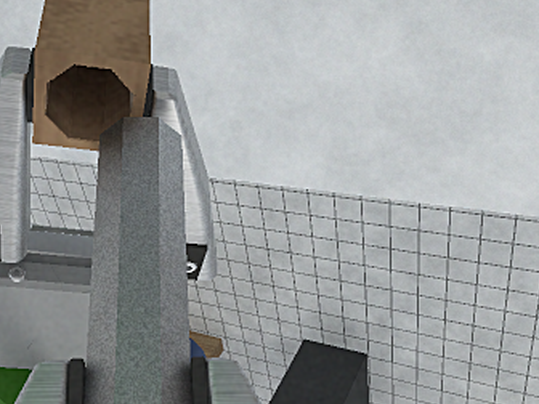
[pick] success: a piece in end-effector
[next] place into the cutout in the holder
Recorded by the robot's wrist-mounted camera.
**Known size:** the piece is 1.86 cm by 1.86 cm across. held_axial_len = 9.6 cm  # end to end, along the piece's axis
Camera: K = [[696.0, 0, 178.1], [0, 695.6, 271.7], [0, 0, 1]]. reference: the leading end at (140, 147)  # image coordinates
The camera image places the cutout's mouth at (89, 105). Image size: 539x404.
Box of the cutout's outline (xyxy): [45, 65, 133, 141]
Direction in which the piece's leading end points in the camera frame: [-0.02, -0.82, 0.58]
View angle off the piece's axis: 45°
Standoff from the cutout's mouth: 0.1 cm
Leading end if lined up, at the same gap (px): (88, 109)
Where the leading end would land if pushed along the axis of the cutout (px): (140, 143)

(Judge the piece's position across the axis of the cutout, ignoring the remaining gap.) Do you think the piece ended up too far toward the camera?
No

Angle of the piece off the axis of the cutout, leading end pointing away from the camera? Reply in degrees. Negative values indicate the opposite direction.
-8

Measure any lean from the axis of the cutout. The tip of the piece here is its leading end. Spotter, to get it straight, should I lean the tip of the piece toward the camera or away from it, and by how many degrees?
Away from the camera, 8°
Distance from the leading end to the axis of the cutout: 1.5 cm
